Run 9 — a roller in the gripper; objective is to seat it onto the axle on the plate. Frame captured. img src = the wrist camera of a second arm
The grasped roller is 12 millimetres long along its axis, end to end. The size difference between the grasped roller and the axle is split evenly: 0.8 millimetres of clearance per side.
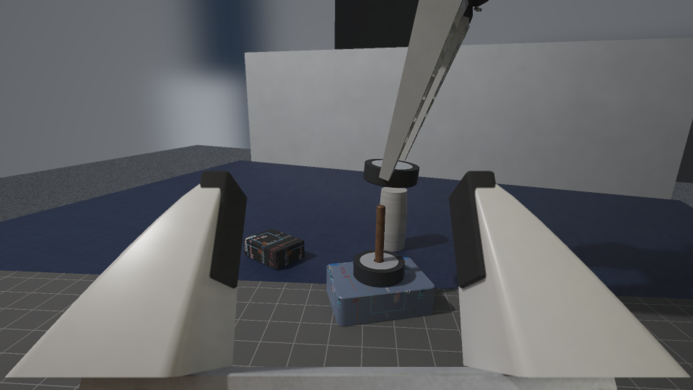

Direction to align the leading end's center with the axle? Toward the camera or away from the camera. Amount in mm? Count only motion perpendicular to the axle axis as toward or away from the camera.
Can't tell exactly from this view: somewhere between 12 mm toward and 2 mm toward. I'd look again from closer, or from another side.
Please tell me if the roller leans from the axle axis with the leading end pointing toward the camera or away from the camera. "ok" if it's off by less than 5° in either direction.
ok
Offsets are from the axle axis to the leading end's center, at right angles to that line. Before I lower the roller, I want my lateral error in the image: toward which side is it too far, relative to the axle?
The right.
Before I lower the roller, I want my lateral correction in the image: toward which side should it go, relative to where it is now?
The left.
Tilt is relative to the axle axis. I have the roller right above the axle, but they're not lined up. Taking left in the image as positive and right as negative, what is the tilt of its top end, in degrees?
-4.1°
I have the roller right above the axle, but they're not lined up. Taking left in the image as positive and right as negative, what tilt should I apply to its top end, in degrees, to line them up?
4.1°
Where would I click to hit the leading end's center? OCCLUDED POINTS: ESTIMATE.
(390, 180)
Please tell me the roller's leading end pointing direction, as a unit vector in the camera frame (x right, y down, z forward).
[-0.08, 0.95, 0.30]
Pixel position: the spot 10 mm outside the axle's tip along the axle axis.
(381, 192)
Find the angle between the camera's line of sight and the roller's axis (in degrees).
76.1°
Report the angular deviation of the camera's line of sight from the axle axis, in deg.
72.7°
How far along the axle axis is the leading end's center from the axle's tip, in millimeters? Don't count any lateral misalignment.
17 mm
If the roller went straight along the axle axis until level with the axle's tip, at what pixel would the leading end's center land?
(388, 204)
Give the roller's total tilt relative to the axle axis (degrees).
4.2°
